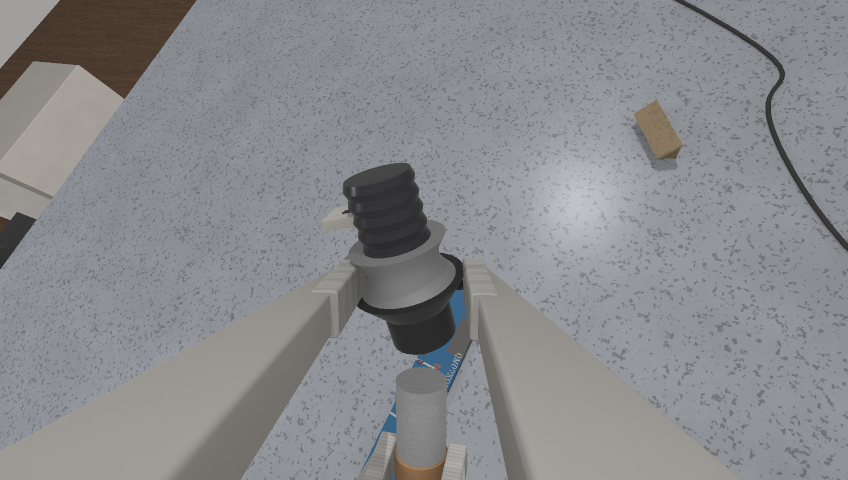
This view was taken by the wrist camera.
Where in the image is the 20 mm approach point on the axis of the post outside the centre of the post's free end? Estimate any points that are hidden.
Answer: (421, 329)

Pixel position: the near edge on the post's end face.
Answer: (421, 394)

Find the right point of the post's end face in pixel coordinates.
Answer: (446, 379)

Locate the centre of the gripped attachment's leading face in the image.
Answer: (424, 332)

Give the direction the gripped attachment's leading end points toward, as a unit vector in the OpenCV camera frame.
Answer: [0.24, 0.90, 0.37]

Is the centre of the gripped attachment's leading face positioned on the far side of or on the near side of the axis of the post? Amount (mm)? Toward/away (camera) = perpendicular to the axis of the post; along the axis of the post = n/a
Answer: near side, 2 mm

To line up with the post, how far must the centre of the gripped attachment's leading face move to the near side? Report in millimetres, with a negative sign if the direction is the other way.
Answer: -2

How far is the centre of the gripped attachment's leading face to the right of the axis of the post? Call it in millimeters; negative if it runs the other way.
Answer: 1

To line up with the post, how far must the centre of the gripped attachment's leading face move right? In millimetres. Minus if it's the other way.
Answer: -1

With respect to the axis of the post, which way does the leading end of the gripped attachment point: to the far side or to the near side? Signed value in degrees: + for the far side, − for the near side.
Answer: 13

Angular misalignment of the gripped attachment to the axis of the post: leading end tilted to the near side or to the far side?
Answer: far side

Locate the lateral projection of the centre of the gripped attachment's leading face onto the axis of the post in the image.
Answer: (421, 331)

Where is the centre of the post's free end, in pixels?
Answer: (421, 379)

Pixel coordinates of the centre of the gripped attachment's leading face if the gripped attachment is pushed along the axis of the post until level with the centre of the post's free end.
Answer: (424, 382)

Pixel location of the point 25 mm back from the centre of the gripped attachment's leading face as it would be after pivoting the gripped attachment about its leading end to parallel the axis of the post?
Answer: (424, 266)

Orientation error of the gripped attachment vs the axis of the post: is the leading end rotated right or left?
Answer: right

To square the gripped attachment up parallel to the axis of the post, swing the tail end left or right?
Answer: right

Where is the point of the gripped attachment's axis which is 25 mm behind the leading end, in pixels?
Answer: (406, 274)

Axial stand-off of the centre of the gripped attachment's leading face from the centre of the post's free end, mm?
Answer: 20 mm
